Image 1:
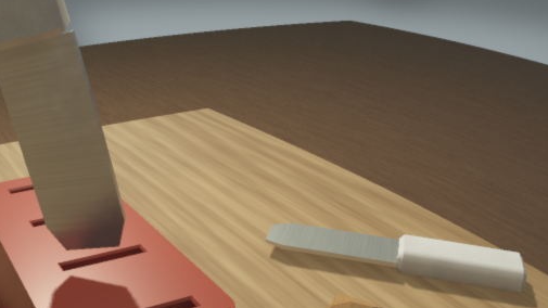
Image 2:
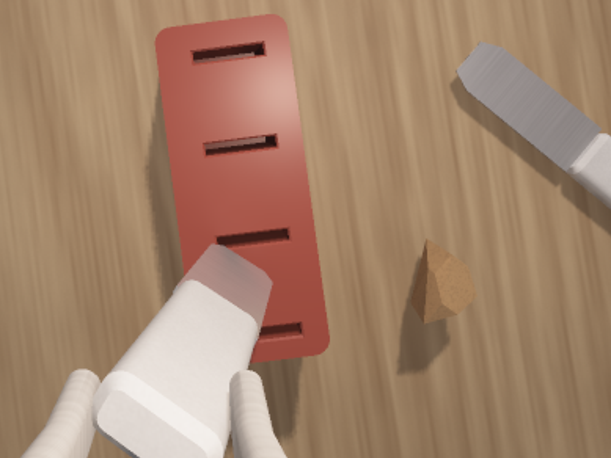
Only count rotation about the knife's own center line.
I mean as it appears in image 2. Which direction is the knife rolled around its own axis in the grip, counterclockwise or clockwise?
Clockwise
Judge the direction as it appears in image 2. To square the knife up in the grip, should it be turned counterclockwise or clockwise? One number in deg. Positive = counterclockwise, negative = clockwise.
30
